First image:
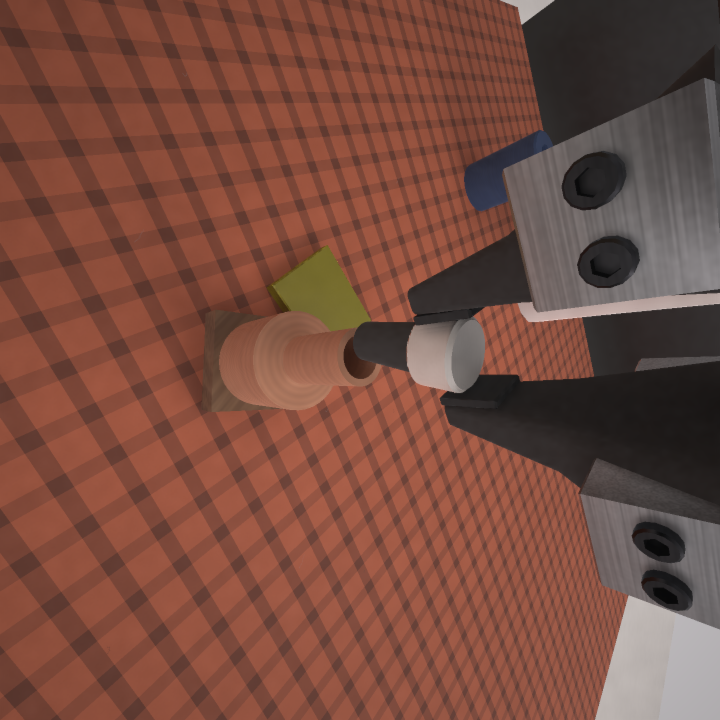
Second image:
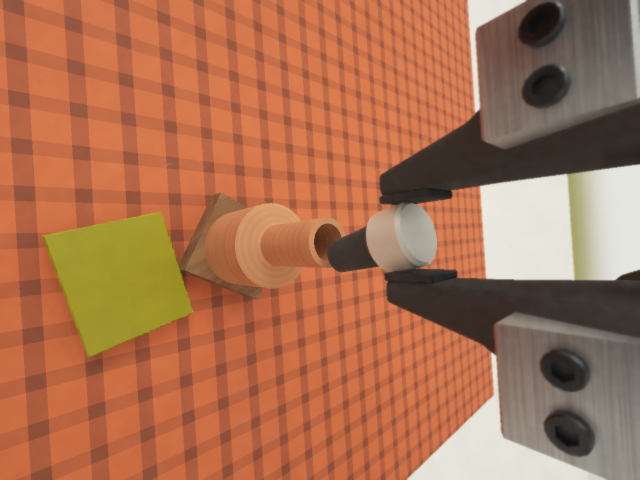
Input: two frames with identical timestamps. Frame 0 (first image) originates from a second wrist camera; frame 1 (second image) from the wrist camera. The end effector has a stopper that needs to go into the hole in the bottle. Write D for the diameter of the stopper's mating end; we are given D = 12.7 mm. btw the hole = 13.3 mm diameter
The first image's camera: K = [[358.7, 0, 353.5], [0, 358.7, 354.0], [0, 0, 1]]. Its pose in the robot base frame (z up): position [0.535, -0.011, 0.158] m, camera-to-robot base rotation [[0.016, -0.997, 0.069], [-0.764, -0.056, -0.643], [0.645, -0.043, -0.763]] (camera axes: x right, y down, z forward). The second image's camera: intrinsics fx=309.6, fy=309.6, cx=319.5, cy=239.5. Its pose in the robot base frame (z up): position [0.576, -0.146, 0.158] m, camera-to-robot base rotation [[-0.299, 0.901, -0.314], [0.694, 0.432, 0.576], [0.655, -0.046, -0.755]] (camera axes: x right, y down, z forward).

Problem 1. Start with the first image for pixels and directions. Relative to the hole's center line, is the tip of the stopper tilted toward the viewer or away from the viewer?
Toward
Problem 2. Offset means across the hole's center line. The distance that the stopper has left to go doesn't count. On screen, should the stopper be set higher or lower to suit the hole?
lower
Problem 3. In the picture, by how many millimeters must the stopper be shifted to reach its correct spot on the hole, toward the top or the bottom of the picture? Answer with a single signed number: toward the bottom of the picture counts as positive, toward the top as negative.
+4 mm
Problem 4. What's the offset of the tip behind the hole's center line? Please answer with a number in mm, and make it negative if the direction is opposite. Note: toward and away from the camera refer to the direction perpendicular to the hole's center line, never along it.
-2
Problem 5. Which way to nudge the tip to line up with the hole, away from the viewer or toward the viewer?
Away
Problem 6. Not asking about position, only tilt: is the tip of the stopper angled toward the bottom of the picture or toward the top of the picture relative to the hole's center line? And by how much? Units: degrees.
Up, 10°
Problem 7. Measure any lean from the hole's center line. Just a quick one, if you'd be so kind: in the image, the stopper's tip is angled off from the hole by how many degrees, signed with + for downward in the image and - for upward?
-10°
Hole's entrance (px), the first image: (360, 356)
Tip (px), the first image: (366, 340)
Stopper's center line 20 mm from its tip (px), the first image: (426, 349)
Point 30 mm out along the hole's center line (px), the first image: (445, 351)
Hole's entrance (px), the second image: (328, 242)
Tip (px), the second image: (339, 256)
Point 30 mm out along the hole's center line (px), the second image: (402, 238)
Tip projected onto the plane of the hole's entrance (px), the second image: (329, 256)
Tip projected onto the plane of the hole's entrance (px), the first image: (355, 342)
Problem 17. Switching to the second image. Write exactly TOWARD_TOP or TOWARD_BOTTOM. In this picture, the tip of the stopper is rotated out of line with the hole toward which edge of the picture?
TOWARD_BOTTOM
